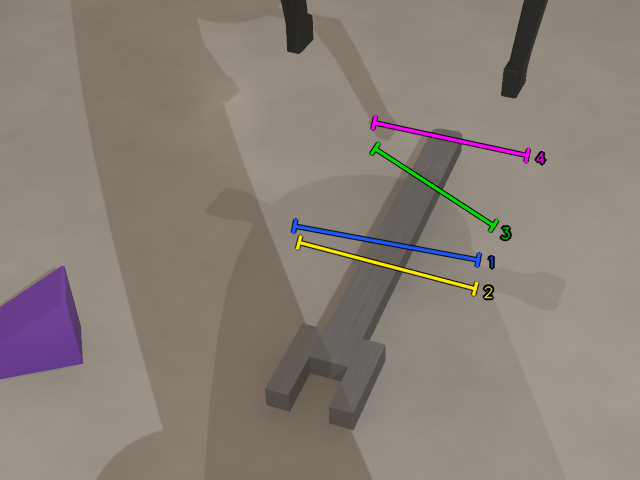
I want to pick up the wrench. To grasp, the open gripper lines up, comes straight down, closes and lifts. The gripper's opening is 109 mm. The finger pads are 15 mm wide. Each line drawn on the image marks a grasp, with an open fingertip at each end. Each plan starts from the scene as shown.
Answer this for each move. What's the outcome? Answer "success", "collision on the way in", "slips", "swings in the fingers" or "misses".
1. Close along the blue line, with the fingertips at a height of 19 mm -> misses
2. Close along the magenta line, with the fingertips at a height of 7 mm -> swings in the fingers
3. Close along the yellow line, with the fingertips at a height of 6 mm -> success
